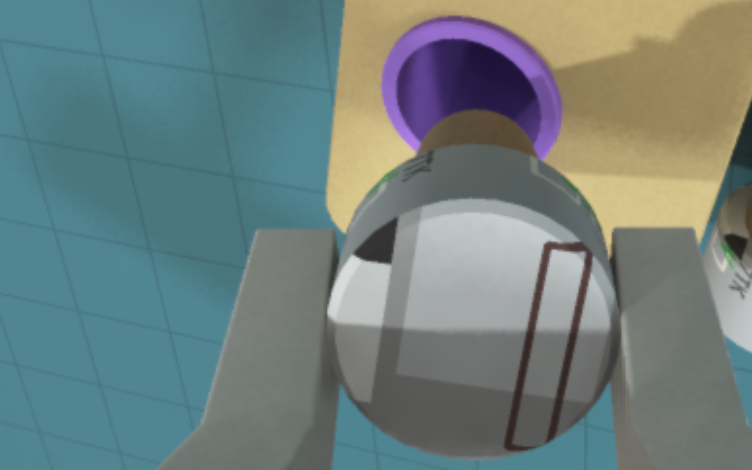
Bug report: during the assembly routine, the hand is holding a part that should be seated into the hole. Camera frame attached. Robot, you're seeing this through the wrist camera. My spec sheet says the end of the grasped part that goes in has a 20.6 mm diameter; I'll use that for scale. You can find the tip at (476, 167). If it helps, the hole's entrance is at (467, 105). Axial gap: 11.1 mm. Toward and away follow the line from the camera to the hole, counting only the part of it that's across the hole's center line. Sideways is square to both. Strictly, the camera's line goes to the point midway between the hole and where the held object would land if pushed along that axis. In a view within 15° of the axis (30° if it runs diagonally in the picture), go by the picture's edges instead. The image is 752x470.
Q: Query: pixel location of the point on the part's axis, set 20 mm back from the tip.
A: (475, 229)
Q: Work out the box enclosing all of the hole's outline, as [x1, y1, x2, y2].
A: [396, 38, 541, 168]
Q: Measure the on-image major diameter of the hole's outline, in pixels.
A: 153
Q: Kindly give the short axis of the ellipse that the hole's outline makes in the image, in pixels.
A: 120
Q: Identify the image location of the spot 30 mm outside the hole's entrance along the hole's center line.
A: (385, 240)
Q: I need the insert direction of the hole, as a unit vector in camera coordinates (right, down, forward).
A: [0.35, -0.59, 0.72]
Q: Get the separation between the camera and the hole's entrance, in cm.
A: 18.4 cm
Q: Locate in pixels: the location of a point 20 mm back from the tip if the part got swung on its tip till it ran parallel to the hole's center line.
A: (422, 263)
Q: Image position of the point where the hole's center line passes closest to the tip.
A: (439, 151)
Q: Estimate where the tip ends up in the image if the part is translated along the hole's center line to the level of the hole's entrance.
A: (502, 120)
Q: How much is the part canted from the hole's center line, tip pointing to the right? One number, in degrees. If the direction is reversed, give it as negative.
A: -9
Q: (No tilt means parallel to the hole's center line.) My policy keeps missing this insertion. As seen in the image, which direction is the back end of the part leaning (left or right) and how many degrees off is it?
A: Right, 9 degrees
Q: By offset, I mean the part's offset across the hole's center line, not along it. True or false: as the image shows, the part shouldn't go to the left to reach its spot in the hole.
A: False
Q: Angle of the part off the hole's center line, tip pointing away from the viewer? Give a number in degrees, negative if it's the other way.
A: 22
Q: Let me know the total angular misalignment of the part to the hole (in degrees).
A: 24
